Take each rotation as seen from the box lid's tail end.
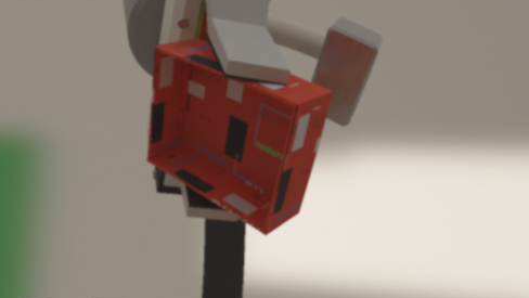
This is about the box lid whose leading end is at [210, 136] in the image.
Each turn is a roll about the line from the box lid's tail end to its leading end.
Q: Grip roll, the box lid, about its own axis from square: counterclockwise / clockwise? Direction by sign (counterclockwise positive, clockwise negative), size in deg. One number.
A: -9

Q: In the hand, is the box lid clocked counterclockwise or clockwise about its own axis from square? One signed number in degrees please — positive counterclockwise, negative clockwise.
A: -9
